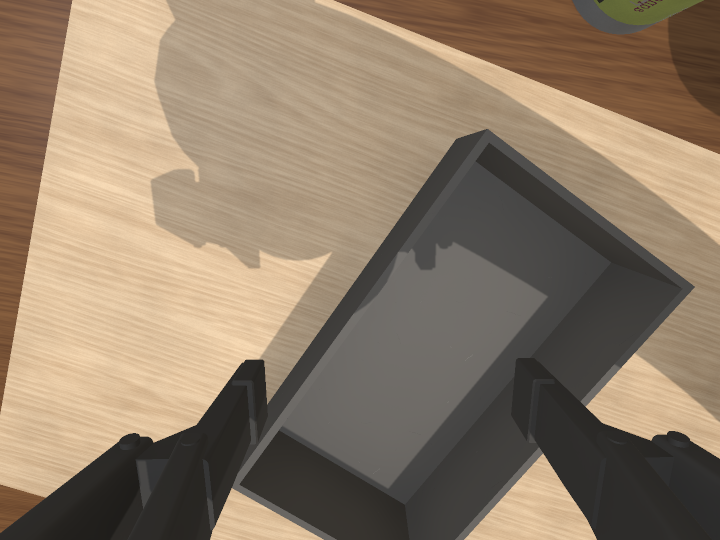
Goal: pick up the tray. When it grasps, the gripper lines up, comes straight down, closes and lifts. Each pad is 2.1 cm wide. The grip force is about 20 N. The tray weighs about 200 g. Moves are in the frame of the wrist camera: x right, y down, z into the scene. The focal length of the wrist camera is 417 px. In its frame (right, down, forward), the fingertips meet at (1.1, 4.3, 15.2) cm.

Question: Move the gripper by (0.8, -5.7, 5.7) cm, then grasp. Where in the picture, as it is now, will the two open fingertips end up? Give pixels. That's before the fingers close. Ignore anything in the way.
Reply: (306, 243) and (486, 242)

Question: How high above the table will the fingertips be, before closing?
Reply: 3.7 cm

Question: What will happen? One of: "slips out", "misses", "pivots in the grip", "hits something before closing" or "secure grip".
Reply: secure grip

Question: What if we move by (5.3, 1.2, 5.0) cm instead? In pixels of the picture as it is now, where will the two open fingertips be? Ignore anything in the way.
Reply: (398, 384) and (584, 383)

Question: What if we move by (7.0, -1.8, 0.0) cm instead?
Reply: (457, 339) and (704, 337)

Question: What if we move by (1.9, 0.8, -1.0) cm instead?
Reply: (314, 420) and (577, 419)

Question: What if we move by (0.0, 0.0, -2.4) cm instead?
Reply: (249, 410) and (541, 409)

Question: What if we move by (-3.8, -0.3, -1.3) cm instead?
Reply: (143, 389) and (411, 388)

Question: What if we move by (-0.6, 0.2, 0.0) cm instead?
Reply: (249, 395) and (496, 394)

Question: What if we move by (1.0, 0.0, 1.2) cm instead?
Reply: (297, 380) and (526, 379)

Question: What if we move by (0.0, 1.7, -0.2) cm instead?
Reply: (264, 437) and (515, 436)
